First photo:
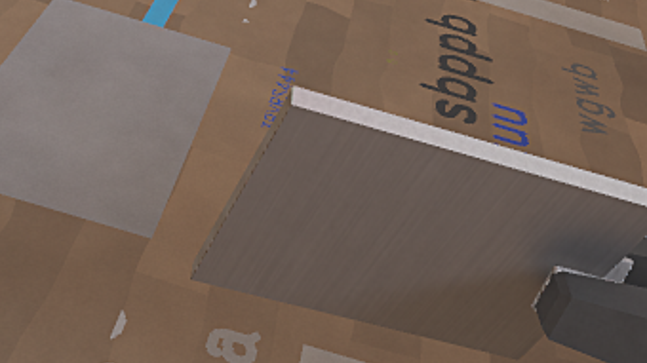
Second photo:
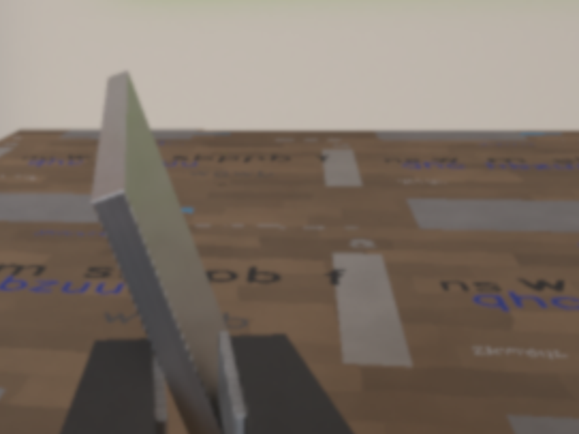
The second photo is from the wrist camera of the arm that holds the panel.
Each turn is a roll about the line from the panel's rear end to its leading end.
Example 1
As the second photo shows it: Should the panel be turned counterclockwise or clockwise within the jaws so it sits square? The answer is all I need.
Clockwise
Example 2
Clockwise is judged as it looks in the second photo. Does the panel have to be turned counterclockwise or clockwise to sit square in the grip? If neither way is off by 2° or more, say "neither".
Clockwise
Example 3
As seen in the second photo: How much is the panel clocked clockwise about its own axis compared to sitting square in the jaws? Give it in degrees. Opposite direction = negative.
-19
